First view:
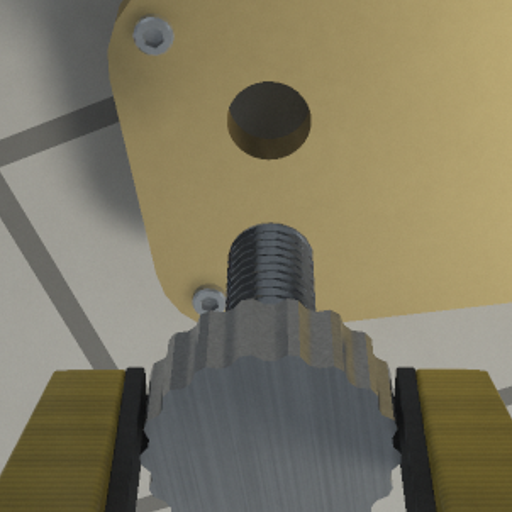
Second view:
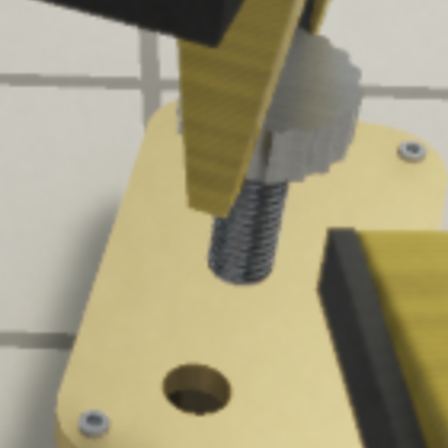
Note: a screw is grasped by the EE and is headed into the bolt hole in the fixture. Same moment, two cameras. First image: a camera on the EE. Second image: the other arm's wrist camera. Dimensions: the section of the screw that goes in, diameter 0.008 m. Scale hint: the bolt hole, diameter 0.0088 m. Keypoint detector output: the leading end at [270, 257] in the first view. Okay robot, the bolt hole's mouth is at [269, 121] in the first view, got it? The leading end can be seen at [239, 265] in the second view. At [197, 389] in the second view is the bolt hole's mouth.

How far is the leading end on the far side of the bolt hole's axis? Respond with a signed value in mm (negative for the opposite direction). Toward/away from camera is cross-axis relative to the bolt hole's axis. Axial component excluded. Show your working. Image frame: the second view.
The second view: leading end at [239, 265], bolt hole at [197, 389]
The first view: leading end at [270, 257], bolt hole at [269, 121]
Let g be the gap along the axis, d the offset away from the second view's camera, and s the offset to the right in the second view
s ≈ 2.6 mm
In the second view it looks 15.1 mm out along the axis: 0.68 g + 0.73 d - 0.01 s = 15.1
In the first view it looks 0.2 mm across the axis (right is positive): 0.98 d + 0.21 s = 0.2
Solving: g = 22.6 mm, d = -0.4 mm
Answer: -0.4
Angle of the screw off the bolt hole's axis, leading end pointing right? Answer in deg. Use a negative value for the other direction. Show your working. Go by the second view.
Leading end at [239, 265]
20 mm back along its center line: [262, 133]
If it were straight, that would be at [262, 133]
The difference has a component of 0.1 px right
At about 9.28 px/mm, that's 0.1 / 9.28 = 0.0 mm
Its rear end leans asin(0.0 / 20) = 0° that way
Answer: 0
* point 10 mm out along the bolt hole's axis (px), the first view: [268, 166]
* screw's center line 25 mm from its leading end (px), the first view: [270, 433]
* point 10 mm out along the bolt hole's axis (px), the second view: [205, 334]
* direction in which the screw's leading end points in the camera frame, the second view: [0.01, 0.71, 0.70]
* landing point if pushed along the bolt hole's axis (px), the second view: [217, 394]
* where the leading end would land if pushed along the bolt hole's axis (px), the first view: [271, 144]
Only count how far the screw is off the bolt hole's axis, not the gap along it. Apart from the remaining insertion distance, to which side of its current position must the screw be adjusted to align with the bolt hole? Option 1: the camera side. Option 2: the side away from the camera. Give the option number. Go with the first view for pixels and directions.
1
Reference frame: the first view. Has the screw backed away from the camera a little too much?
Yes
